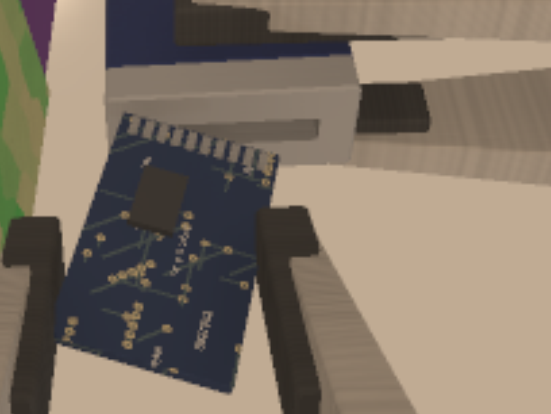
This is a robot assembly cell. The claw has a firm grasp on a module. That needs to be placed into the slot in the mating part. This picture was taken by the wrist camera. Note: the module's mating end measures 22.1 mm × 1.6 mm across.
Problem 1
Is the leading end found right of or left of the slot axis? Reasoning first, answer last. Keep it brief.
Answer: Leading end at (200, 136), slot at (230, 133)
Gap along the axis ≈ 2.6 mm
Pushed straight in, it lands at (199, 124)
Its miss has a component of 30.1 px left
Scale that way ≈ 7.25 px/mm
Offset = 30.1 / 7.25 = 4.2 mm
Final answer: Left

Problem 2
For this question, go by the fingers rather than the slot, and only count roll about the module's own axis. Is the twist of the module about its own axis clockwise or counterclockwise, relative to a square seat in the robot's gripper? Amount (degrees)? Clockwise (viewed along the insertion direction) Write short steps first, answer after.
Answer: Across its leading end, its midline runs from (123, 115) to (278, 158)
Square in the fingers, that would run from (122, 128) to (281, 145)
So it's rolled about 12° clockwise
Final answer: Clockwise, 12°

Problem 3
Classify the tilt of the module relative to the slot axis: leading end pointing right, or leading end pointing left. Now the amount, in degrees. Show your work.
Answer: Leading end at (200, 136)
30 mm back along its center line: (155, 300)
If it were straight, that would be at (213, 304)
The difference has a component of 57.9 px left
At about 8.47 px/mm, that's 57.9 / 8.47 = 6.8 mm
Its tail end leans asin(6.8 / 30) = 13° that way, so its leading end points right
Final answer: Right, 13°

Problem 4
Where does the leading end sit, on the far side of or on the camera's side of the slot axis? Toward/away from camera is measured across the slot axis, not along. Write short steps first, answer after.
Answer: Leading end at (200, 136), slot at (230, 133)
Gap along the axis ≈ 2.6 mm
Pushed straight in, it lands at (199, 124)
Its miss has a component of 12.1 px towards the camera
Scale that way ≈ 5.49 px/mm
Offset = 12.1 / 5.49 = 2.2 mm
Final answer: Camera's side

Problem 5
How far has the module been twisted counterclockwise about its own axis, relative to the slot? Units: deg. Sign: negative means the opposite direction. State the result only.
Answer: -12

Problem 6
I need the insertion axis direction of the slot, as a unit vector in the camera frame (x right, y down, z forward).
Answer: [0.03, -0.75, 0.66]

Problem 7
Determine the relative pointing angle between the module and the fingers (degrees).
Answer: 22°

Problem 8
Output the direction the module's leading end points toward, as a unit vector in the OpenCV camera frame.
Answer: [0.26, -0.74, 0.63]

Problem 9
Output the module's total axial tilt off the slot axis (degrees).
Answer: 13°
